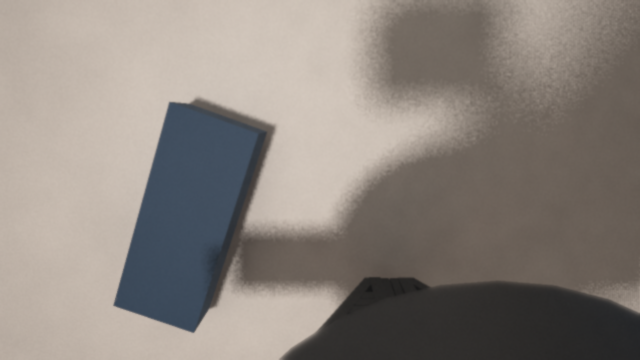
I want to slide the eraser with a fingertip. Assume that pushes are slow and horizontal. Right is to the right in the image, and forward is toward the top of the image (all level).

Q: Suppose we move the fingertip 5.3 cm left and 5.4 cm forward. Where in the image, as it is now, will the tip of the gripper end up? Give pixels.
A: (196, 95)

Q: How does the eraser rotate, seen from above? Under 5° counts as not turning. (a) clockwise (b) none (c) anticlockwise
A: c

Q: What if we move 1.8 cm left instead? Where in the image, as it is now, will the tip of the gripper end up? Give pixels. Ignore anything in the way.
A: (327, 285)
